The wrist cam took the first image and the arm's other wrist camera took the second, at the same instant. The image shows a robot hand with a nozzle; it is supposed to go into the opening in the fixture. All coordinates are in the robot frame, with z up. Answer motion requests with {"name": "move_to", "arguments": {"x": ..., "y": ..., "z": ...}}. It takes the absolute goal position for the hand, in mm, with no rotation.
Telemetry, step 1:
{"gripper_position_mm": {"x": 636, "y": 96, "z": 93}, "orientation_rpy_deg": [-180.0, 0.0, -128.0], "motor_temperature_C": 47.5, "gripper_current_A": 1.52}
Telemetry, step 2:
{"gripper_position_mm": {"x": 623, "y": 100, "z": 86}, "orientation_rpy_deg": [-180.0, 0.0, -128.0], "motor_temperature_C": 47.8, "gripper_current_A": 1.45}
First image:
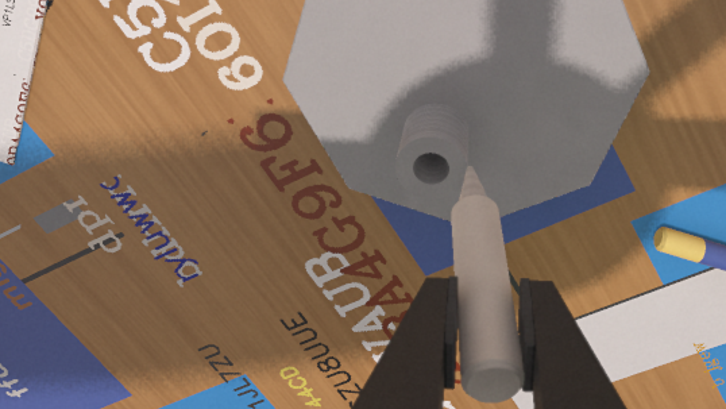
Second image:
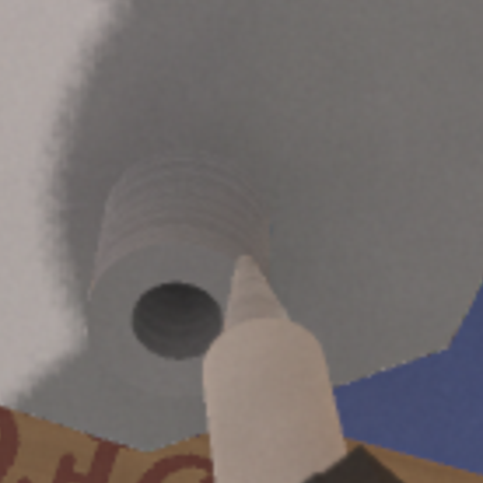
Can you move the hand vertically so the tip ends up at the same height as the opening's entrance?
{"name": "move_to", "arguments": {"x": 623, "y": 100, "z": 86}}

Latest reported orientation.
[-180.0, 0.0, -128.0]
